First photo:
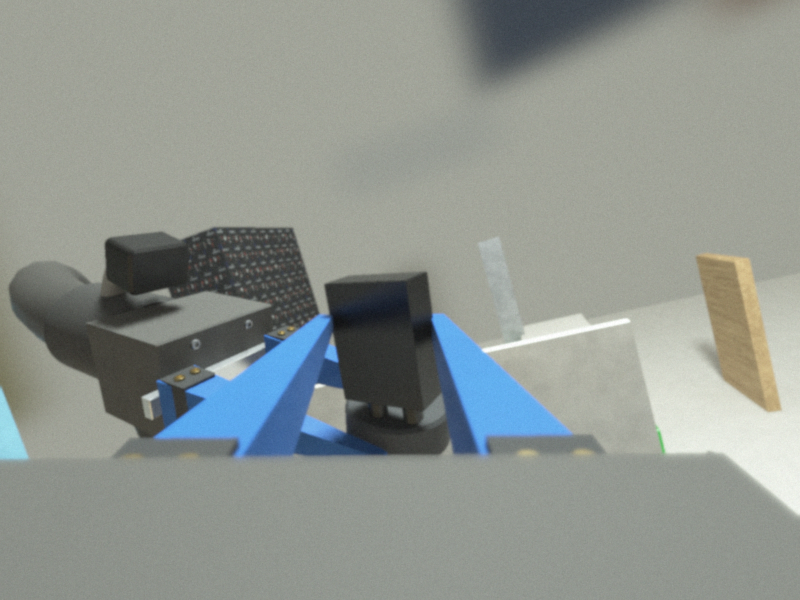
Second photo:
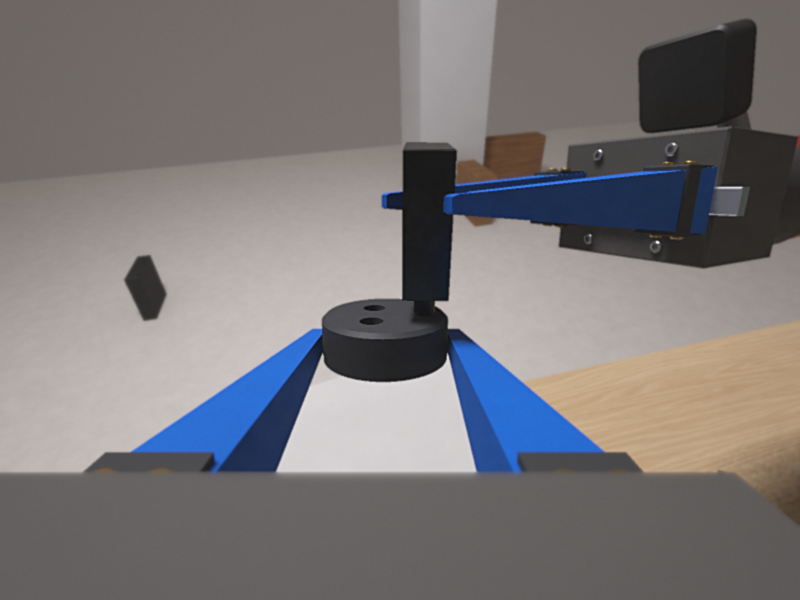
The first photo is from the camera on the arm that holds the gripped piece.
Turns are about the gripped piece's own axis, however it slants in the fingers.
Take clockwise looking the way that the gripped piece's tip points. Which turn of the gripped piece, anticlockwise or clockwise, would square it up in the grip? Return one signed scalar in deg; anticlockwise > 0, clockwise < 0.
31
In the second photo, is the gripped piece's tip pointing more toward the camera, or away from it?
Away
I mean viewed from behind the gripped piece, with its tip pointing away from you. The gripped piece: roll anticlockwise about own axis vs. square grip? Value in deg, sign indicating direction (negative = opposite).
-31
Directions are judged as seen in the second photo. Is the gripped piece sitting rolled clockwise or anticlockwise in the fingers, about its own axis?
Clockwise
